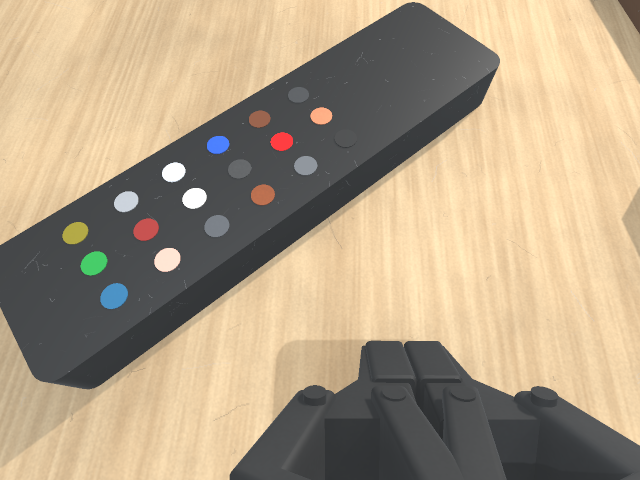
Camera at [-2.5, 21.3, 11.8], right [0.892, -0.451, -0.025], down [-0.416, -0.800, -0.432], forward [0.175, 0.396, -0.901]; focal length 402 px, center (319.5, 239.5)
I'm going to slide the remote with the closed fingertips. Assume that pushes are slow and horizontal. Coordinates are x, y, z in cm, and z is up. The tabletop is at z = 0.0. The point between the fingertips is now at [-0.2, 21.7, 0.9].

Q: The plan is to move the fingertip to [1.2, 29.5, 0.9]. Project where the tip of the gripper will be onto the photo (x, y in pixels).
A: [317, 141]

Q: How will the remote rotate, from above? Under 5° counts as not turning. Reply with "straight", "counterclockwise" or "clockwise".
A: counterclockwise
